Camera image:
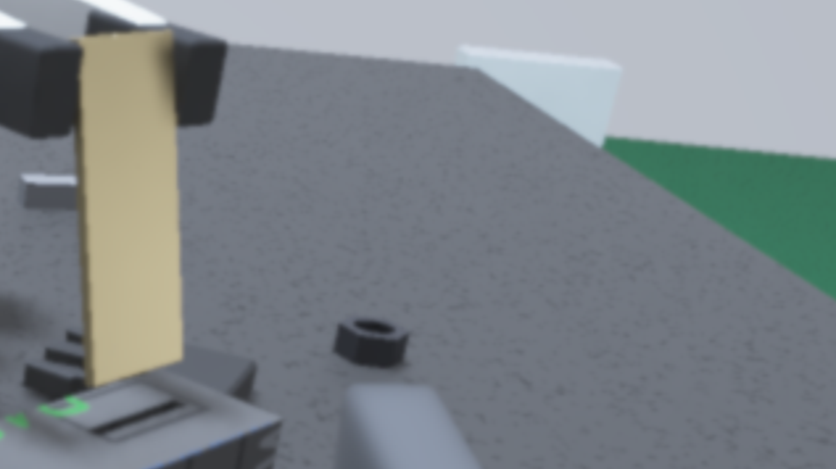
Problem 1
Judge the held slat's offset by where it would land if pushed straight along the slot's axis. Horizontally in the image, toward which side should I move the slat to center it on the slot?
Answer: The right.
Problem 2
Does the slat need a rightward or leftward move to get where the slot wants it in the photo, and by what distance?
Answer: Rightward, 2 mm
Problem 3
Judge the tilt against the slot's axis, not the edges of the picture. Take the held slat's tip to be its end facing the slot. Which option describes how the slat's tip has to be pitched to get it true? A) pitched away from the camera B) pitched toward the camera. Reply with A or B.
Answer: A
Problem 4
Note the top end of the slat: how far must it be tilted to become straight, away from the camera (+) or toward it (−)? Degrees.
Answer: -8°
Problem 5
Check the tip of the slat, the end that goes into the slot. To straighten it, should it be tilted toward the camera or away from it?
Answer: Away from it
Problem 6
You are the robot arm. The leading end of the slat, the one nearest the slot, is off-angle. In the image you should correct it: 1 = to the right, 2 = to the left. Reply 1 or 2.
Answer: 2
